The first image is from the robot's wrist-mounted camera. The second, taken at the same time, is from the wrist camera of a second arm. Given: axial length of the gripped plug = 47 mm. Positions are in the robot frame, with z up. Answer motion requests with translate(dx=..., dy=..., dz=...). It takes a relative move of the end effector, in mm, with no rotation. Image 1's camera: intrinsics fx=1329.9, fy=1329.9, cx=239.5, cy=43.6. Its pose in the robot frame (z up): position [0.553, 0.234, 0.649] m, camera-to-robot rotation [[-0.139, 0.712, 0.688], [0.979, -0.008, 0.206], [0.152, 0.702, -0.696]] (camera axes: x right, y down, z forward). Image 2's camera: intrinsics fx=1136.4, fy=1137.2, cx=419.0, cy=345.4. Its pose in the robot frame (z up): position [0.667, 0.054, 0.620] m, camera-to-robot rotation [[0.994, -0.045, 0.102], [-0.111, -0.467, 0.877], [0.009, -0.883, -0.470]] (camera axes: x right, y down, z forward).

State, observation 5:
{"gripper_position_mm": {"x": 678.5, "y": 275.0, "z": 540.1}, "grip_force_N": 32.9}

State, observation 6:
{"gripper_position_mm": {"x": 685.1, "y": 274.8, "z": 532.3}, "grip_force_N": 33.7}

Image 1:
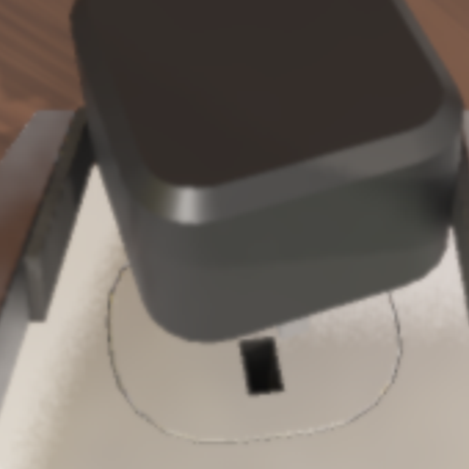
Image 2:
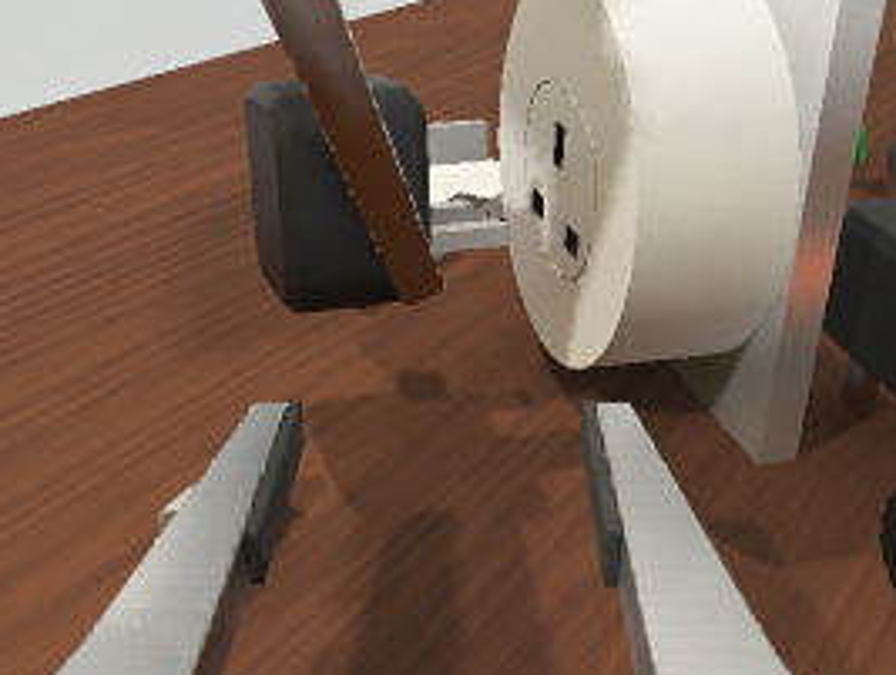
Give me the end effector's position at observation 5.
{"x": 678.5, "y": 275.0, "z": 540.1}
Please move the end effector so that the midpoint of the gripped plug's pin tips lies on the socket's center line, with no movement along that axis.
translate(dx=0.2, dy=-1.4, dz=-1.5)
